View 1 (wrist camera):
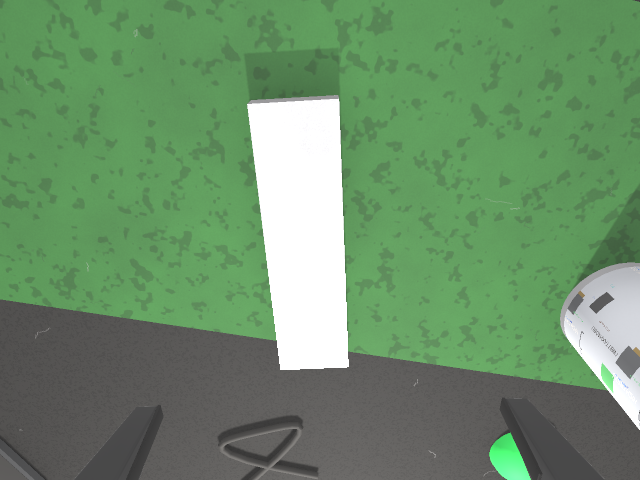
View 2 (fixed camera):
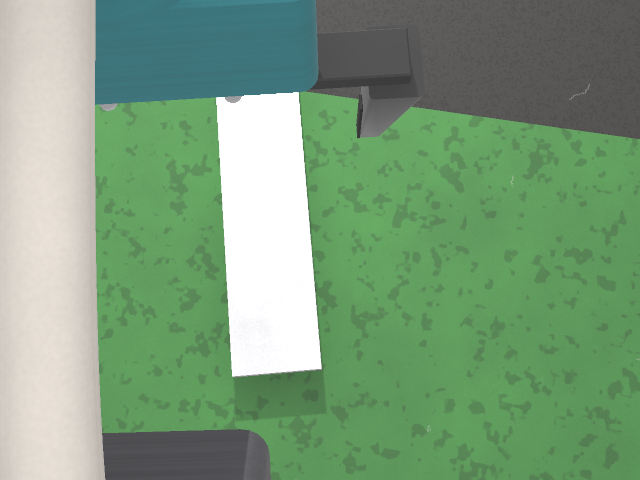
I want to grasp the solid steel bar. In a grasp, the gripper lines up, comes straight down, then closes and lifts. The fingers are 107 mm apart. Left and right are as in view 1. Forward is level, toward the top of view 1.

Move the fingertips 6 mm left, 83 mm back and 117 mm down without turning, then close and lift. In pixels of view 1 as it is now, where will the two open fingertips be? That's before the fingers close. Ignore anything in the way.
[233, 359] and [399, 356]

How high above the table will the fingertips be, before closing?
6 mm

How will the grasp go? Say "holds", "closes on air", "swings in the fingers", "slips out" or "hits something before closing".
swings in the fingers
